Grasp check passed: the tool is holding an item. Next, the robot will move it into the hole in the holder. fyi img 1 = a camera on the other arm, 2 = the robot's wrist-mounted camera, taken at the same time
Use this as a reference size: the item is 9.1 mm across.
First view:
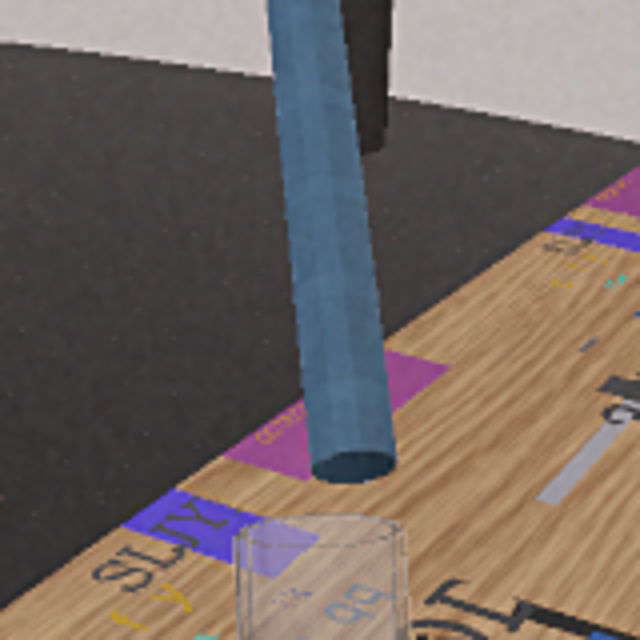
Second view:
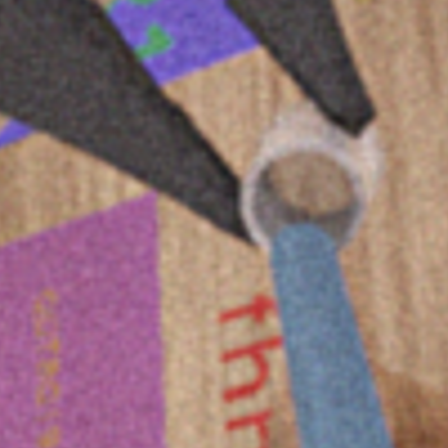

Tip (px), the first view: (354, 467)
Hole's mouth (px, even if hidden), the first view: (319, 532)
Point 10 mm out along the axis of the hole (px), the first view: (315, 435)
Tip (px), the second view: (302, 256)
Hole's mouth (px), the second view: (304, 202)
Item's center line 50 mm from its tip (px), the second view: (331, 382)
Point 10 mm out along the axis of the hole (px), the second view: (298, 216)
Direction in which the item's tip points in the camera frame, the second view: [-0.13, -0.34, 0.93]
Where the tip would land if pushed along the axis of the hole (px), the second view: (306, 244)
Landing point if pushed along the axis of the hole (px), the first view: (357, 539)

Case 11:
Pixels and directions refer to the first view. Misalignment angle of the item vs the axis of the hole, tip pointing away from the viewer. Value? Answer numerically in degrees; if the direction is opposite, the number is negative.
-8

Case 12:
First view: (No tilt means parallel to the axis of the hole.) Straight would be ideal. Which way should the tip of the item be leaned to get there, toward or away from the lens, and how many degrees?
Away from the lens, 8°

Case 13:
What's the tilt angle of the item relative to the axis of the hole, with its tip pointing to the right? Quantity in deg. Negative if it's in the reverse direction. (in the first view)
3

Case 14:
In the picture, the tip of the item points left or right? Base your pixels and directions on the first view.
right

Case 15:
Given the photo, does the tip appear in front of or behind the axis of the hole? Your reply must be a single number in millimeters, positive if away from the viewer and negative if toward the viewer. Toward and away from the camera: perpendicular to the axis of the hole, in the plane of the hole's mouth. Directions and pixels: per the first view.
5

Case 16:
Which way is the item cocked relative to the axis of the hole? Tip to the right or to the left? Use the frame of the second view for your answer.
Left

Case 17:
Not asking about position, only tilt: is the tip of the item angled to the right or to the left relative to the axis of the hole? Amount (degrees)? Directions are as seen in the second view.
Left, 8°
